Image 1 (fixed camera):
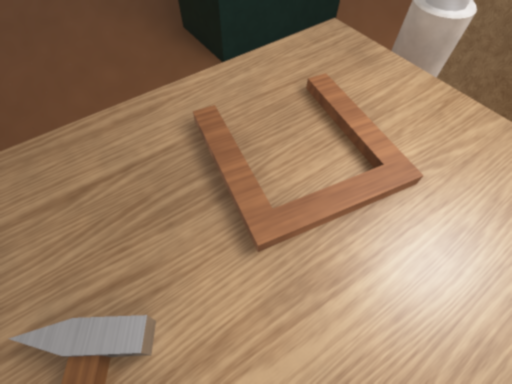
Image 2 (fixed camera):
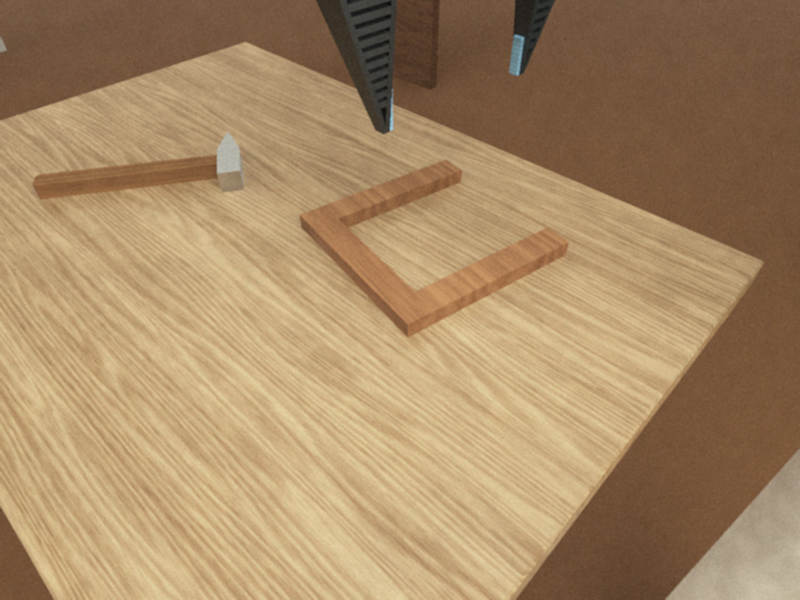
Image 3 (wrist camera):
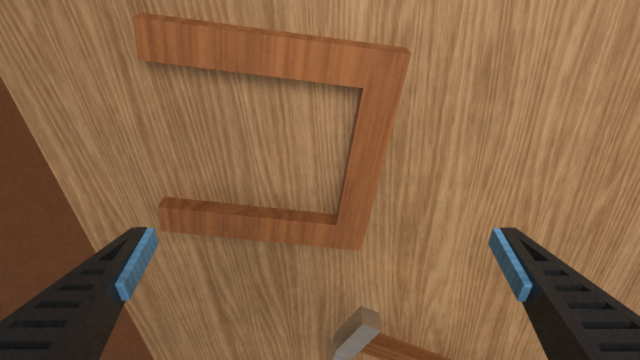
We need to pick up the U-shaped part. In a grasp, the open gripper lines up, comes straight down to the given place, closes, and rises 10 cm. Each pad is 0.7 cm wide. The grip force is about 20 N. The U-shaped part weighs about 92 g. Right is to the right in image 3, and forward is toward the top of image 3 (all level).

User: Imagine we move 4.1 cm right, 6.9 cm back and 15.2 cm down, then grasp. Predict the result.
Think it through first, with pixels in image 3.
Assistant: Open fingertips: [305, 168] and [448, 168]
Their height above the table: 0.6 cm
Way in: clear.
The fingers overlap it by 0.7 cm from their tips.
Width at the pads: 2.5 cm
Once gripped, the pads press on it about 5° from head-on.
Weight: about 92 g
Center of mass: [293, 153], 5.4 cm horizontally from the middle of where it's gripped
The pads can hold that.
Answer: It's held firmly, and lifts cleanly.
